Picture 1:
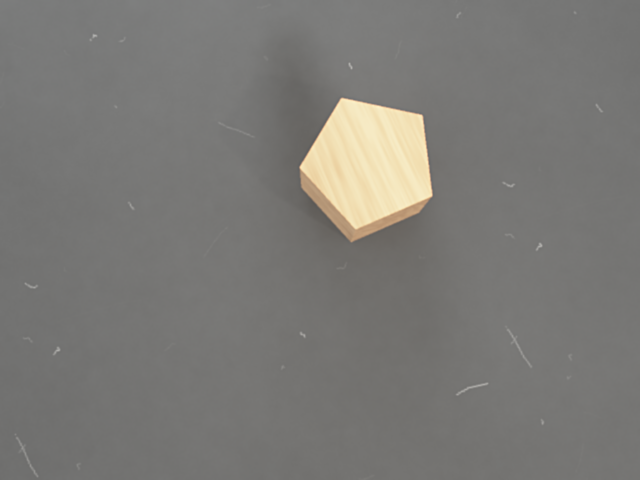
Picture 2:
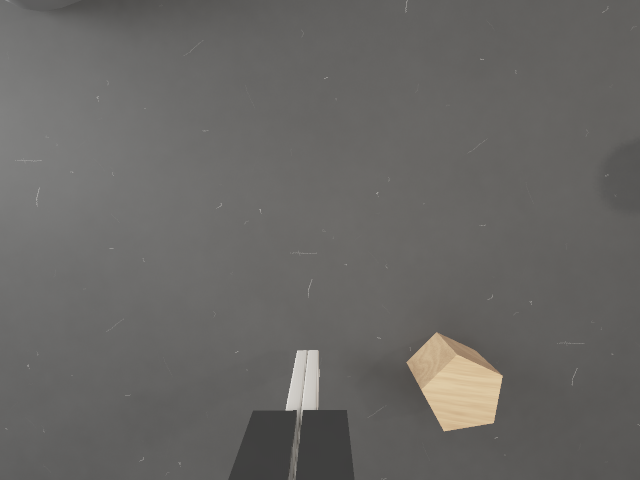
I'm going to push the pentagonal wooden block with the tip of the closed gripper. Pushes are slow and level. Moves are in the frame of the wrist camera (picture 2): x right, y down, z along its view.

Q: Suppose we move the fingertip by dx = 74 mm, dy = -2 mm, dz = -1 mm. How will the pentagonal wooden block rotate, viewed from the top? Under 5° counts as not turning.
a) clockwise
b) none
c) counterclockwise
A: a

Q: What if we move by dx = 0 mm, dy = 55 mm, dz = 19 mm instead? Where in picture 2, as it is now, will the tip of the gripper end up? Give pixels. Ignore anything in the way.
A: (309, 442)

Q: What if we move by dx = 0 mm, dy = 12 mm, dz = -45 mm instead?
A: (303, 439)

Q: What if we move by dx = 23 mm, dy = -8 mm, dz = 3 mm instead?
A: (350, 344)
